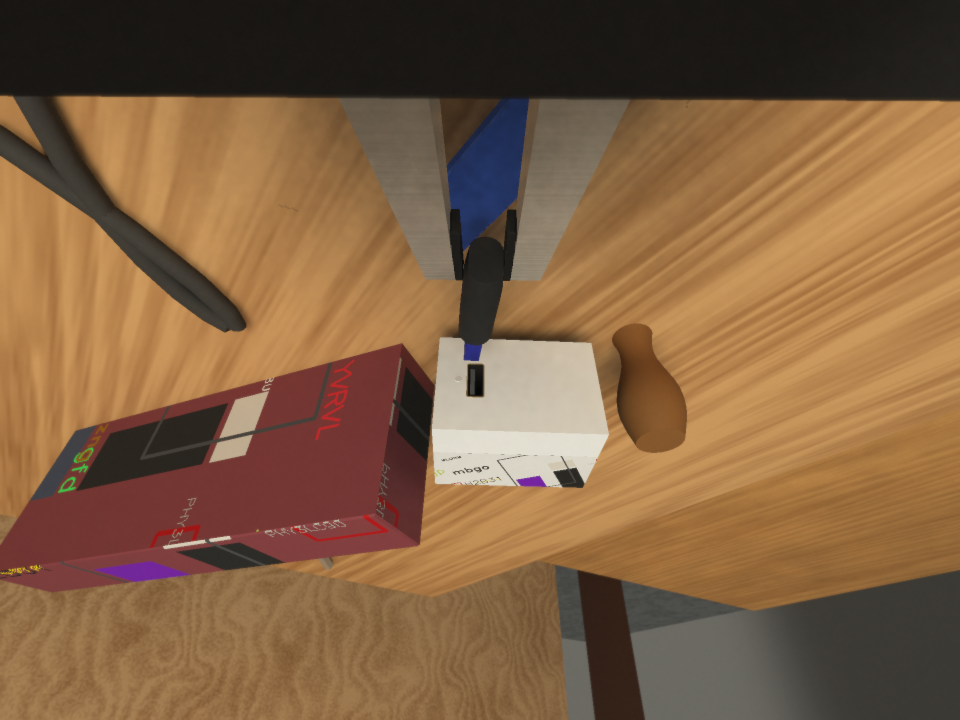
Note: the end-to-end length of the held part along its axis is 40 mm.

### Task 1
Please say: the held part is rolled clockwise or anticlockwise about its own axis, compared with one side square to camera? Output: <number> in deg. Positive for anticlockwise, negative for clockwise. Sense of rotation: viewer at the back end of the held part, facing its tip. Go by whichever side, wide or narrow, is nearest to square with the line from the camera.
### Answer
7
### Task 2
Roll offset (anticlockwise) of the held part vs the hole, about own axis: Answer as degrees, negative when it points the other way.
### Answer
0
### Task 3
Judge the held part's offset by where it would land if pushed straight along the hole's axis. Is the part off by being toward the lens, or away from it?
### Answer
Away from the lens, 6 mm.
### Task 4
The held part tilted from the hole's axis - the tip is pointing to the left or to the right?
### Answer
left
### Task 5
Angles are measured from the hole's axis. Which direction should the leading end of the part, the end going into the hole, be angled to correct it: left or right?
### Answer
right
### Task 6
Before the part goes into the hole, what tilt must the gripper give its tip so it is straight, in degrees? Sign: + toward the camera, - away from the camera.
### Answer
+15°
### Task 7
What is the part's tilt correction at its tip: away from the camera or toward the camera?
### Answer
The tip needs 15° toward the camera.
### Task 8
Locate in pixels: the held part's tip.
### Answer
[471, 342]
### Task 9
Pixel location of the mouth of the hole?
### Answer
[475, 380]
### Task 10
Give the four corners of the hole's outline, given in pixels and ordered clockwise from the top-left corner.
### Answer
[468, 364], [483, 364], [483, 396], [467, 396]
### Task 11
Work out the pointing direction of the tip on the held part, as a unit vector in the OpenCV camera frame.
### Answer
[-0.09, 0.42, 0.90]
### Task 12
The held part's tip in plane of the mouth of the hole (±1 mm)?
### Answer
no
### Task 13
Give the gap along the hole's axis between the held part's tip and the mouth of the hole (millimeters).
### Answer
11 mm
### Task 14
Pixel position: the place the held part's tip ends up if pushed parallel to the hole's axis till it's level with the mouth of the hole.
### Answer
[470, 365]
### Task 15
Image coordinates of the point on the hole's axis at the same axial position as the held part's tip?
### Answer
[476, 357]
